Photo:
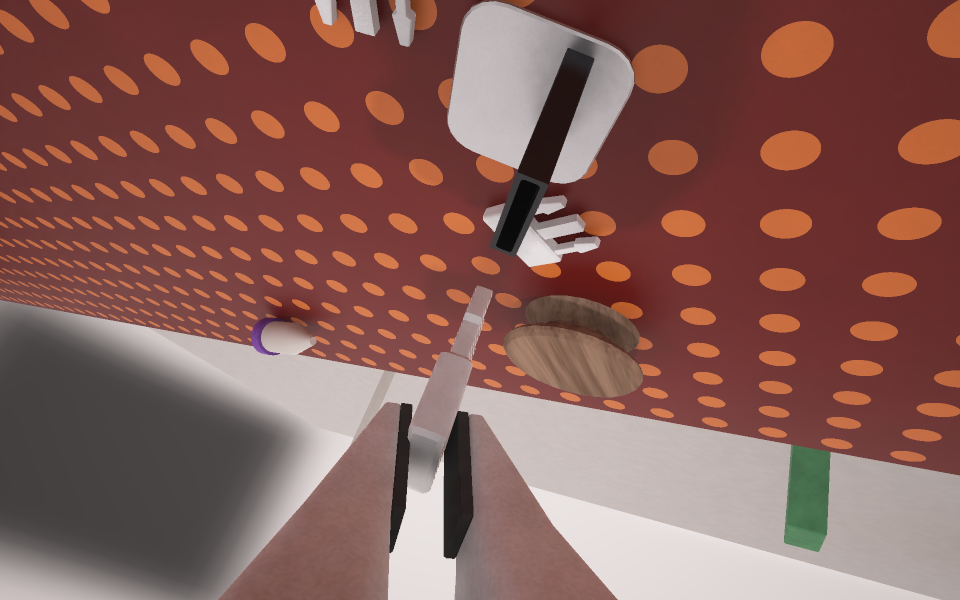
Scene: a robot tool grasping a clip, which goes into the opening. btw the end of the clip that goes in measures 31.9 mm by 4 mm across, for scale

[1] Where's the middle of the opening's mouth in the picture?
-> (515, 219)
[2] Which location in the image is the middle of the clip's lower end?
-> (475, 322)
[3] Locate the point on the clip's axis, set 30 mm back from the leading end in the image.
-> (433, 430)
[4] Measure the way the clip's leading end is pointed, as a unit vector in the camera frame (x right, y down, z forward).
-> [0.30, -0.75, 0.59]
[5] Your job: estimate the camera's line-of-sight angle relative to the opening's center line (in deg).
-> 55°
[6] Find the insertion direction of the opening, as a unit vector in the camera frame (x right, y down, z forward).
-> [0.33, -0.84, 0.44]
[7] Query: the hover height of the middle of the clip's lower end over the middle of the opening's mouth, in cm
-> 3.10 cm
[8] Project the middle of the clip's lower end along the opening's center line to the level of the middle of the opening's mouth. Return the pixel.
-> (513, 225)
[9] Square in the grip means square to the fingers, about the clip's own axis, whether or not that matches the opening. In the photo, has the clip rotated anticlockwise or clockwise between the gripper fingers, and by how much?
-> It has rotated 6° anticlockwise between the fingers.
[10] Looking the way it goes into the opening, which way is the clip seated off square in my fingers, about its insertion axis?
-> Counterclockwise
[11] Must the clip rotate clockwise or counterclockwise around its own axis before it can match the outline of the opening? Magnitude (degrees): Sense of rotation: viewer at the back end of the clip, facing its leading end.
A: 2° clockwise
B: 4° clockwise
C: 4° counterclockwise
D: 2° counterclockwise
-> B
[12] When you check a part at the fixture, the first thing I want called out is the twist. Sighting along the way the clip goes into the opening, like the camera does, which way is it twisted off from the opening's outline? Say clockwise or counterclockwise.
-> counterclockwise
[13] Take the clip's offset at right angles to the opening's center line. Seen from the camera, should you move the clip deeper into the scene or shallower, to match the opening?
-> Shallower
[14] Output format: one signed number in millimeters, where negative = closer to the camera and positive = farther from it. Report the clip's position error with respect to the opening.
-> 2.9
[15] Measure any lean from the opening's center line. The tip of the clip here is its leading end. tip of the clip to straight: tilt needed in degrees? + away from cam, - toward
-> -10°
